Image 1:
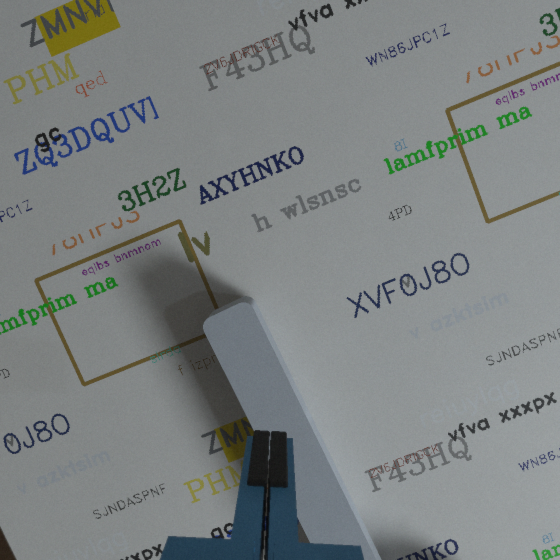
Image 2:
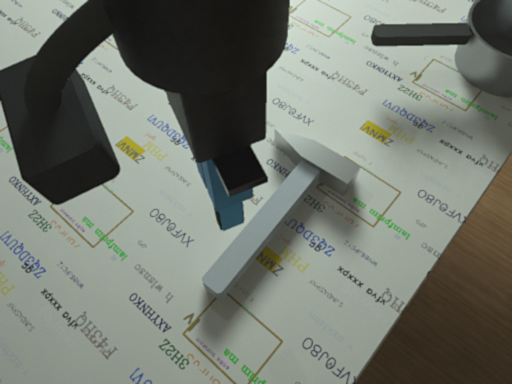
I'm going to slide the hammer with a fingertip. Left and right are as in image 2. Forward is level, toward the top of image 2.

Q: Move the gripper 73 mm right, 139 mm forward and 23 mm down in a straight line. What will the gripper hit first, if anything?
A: Nothing
